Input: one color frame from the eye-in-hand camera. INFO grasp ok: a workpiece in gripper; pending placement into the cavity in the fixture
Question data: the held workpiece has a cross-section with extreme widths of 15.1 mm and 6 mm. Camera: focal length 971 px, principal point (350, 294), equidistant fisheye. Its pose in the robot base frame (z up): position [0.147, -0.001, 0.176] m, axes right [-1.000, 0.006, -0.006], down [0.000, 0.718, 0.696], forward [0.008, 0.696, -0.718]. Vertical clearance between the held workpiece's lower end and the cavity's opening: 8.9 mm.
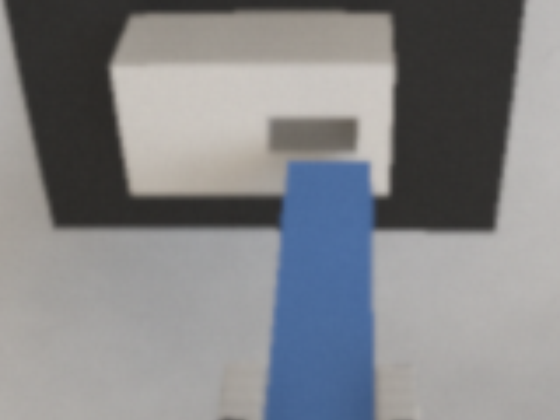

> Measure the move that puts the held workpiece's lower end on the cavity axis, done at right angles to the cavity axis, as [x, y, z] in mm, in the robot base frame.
[3.4, -2.2, 0.0]

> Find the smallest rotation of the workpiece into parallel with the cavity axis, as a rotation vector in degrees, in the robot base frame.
[0, 0, 0]

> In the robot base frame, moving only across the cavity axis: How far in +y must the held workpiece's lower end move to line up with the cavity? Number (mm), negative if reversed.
-2

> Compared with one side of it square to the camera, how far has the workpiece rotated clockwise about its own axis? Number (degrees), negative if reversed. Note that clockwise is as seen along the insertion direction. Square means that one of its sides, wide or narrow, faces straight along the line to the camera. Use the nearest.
-2

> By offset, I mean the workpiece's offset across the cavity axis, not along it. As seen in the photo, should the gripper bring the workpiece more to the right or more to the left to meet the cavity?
It should bring it more to the left.

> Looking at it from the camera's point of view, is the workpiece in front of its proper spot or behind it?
behind

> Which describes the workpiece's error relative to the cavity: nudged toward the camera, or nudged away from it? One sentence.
It's nudged away from the camera.

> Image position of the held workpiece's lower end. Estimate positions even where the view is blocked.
(329, 172)

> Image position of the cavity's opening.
(312, 135)

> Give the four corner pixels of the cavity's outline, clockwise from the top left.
(266, 117), (358, 118), (357, 152), (268, 151)

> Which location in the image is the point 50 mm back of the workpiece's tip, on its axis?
(321, 381)

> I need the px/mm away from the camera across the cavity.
4.4

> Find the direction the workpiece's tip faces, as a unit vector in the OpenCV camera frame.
[0.01, -0.69, 0.72]

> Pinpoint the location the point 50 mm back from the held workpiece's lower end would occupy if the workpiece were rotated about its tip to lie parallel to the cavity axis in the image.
(322, 381)

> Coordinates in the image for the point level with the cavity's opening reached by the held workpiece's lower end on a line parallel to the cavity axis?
(330, 144)
